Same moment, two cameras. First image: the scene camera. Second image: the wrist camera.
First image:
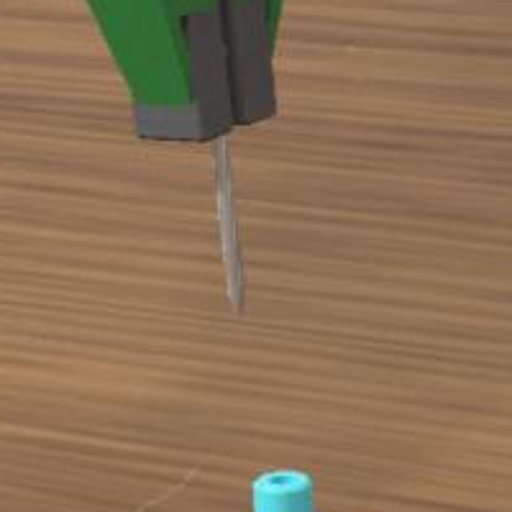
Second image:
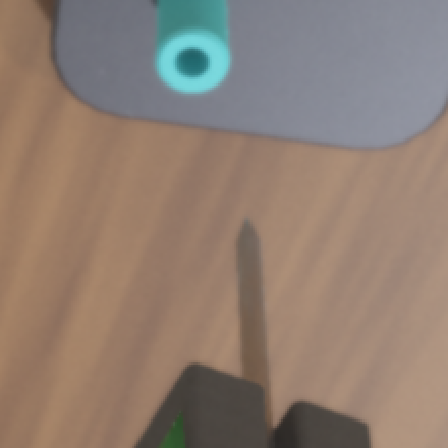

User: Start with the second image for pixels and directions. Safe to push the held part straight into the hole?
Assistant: Not yet. Swing the held part's back end 4° nearer to the camera, pivoting on its tip. Move the held part 4 mm to the left and 3 mm nearer to the camera. Then push it straight in.
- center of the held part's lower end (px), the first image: (240, 318)
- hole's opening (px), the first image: (282, 480)
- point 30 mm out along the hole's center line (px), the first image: (268, 211)
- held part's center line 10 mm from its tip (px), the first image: (229, 227)
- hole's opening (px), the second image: (192, 62)
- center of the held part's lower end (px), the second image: (247, 218)
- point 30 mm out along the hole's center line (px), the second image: (193, 275)
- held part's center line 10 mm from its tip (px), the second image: (251, 307)
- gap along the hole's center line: 19 mm
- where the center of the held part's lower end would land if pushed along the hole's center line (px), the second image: (239, 89)
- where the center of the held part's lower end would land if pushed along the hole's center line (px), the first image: (249, 491)
